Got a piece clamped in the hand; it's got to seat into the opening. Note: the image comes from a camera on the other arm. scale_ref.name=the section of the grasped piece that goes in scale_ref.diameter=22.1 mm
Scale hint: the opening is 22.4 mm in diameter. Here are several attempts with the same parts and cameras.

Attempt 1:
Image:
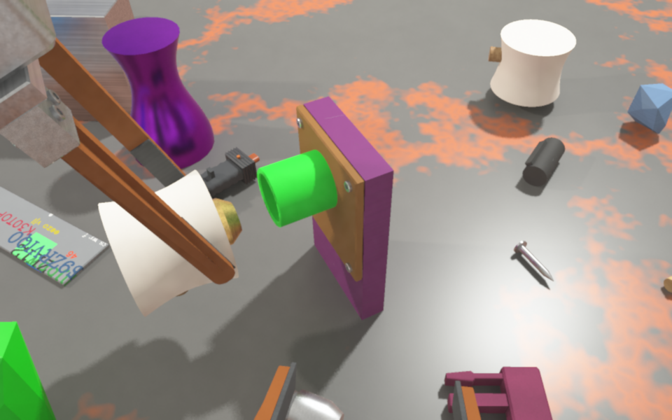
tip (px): (236, 216)
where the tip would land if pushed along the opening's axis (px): (267, 205)
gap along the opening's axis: 15.2 mm

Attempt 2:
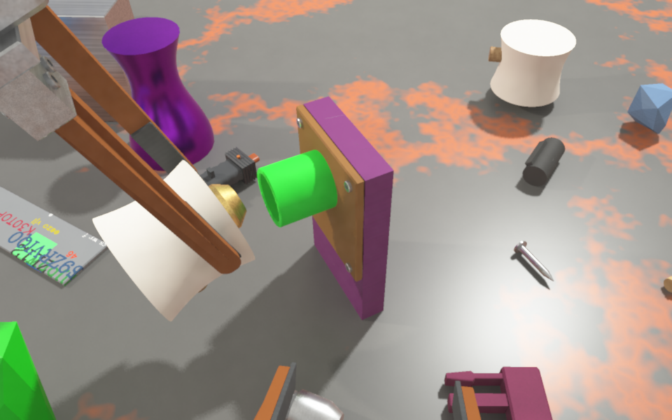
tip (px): (237, 198)
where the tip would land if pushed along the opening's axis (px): (266, 187)
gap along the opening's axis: 13.8 mm

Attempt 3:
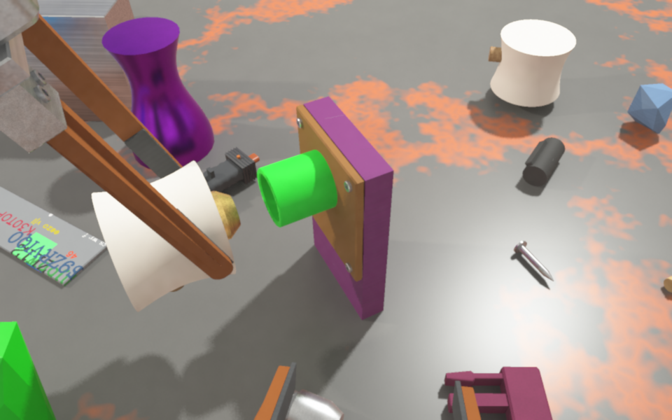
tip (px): (234, 210)
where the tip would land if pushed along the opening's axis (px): (268, 198)
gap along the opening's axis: 15.9 mm

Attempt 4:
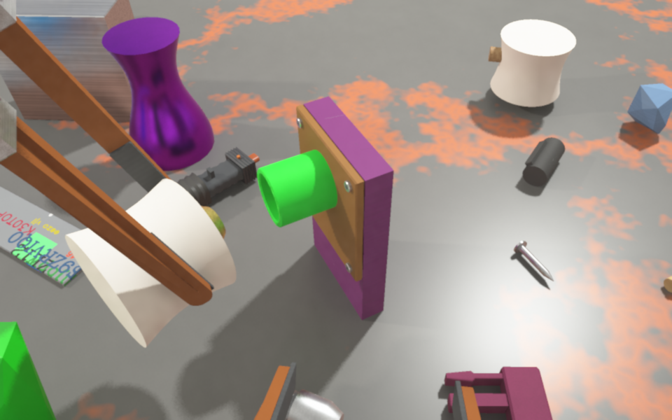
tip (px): (215, 220)
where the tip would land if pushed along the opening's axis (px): (271, 200)
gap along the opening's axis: 25.7 mm

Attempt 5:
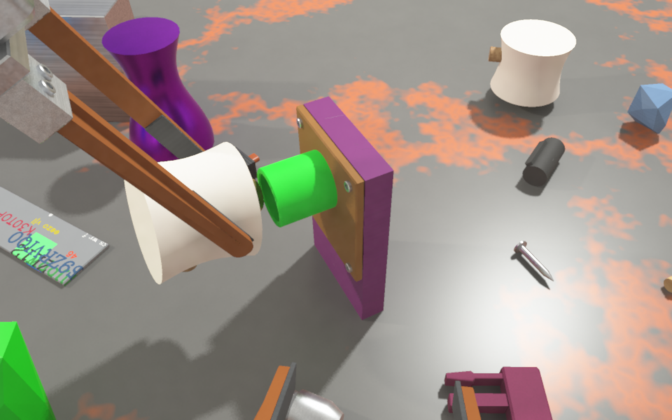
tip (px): (257, 194)
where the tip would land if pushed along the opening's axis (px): (264, 192)
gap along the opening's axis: 3.4 mm

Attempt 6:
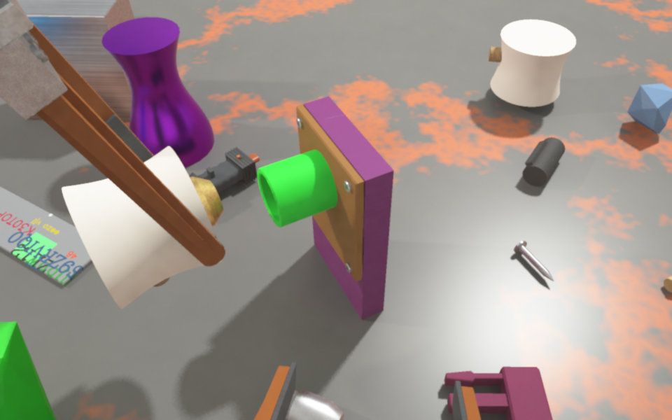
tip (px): (216, 195)
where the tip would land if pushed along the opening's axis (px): (265, 178)
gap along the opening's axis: 22.3 mm

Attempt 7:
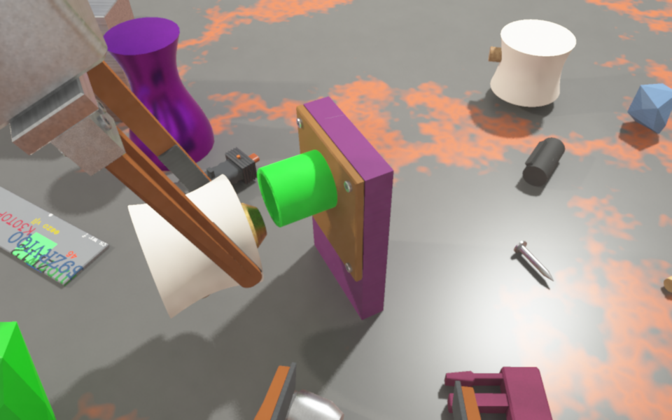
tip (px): (261, 221)
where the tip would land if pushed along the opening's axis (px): (271, 217)
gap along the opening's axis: 5.3 mm

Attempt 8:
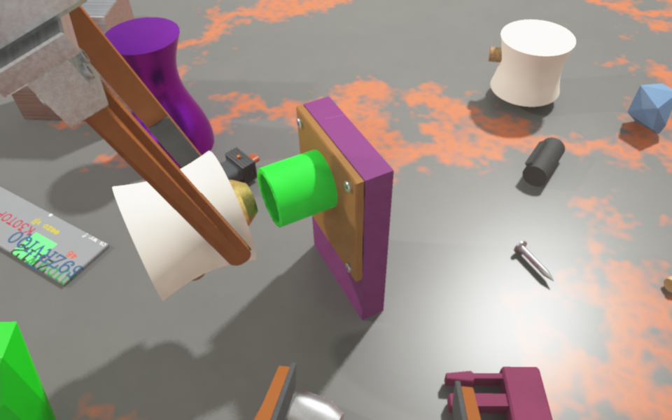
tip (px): (251, 197)
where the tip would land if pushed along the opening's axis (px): (265, 192)
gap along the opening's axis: 6.9 mm
